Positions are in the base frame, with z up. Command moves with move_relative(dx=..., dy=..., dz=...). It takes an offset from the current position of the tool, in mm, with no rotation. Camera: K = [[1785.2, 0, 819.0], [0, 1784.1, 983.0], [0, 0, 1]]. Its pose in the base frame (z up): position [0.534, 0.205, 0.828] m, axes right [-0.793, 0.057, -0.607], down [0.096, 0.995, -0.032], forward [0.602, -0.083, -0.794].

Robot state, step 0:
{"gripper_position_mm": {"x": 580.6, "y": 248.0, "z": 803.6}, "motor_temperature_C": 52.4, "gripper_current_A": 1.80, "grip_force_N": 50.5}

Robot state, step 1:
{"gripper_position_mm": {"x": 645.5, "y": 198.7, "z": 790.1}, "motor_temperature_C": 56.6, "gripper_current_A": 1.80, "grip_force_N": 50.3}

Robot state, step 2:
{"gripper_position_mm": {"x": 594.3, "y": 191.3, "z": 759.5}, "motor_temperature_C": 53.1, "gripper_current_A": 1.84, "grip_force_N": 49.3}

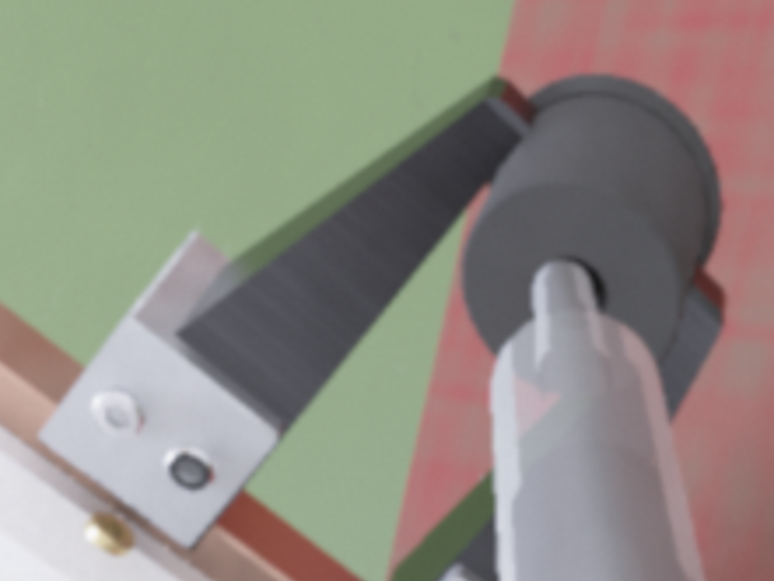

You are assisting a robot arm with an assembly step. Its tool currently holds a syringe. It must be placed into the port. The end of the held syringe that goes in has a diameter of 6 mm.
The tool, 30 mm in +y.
move_relative(dx=0.0, dy=30.0, dz=0.0)
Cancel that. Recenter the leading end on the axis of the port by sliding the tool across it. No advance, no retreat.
move_relative(dx=2.4, dy=2.3, dz=-1.6)
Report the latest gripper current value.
1.84 A
